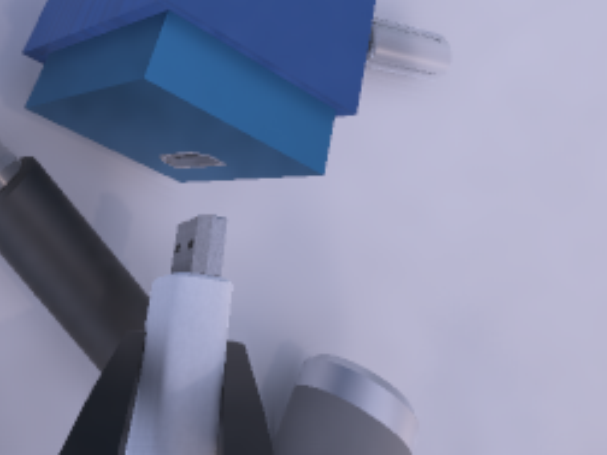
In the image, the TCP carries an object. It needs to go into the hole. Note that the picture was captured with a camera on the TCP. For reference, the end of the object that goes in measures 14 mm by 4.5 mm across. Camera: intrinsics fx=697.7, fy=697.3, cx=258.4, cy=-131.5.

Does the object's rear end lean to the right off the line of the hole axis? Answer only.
Yes

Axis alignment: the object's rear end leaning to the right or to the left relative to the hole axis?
Right

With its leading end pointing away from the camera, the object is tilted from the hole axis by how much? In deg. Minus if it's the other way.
1

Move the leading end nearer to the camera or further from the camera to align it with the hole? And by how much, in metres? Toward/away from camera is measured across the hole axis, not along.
0.000 m

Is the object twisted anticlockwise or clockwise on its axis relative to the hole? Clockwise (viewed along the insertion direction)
Anticlockwise

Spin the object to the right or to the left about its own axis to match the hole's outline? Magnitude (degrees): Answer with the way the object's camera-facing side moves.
Right, 15 degrees

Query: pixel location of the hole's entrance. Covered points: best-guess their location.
(188, 160)

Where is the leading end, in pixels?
(199, 221)

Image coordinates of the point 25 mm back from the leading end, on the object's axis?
(176, 398)

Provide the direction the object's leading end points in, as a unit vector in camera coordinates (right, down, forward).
[0.09, -0.78, 0.62]

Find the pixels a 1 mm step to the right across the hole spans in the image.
5.4

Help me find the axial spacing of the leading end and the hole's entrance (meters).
0.009 m

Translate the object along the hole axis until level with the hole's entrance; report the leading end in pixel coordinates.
(214, 168)

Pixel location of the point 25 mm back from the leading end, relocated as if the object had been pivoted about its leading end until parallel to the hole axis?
(152, 393)
